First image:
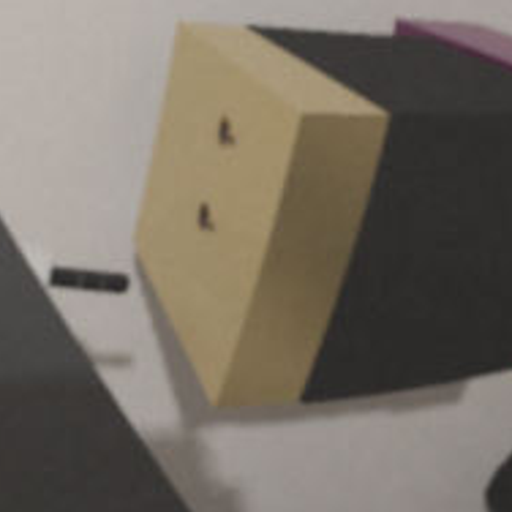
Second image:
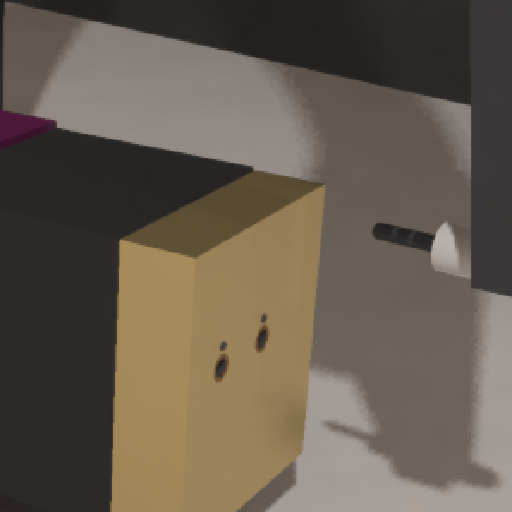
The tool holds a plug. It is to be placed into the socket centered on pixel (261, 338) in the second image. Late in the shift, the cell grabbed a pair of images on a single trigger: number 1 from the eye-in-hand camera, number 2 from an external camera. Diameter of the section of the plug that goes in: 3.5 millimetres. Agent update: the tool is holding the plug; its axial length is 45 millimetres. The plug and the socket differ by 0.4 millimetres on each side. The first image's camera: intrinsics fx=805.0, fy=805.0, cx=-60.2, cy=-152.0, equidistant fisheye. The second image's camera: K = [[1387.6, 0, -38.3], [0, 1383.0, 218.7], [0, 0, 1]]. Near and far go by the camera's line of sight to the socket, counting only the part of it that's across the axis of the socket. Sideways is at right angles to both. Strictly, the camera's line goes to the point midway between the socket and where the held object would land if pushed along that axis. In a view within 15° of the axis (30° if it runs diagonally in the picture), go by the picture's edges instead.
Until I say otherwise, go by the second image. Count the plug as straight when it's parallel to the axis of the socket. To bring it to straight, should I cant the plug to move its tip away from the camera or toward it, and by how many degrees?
Tip toward the camera, 4°

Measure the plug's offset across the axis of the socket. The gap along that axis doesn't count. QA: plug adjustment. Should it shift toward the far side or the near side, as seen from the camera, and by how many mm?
Far side, 14.1 mm

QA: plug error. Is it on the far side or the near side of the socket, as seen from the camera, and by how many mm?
Near side, 14.1 mm

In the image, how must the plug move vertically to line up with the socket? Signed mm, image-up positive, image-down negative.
-27.6 mm

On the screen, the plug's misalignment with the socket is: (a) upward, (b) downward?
(a) upward

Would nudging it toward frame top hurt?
Yes
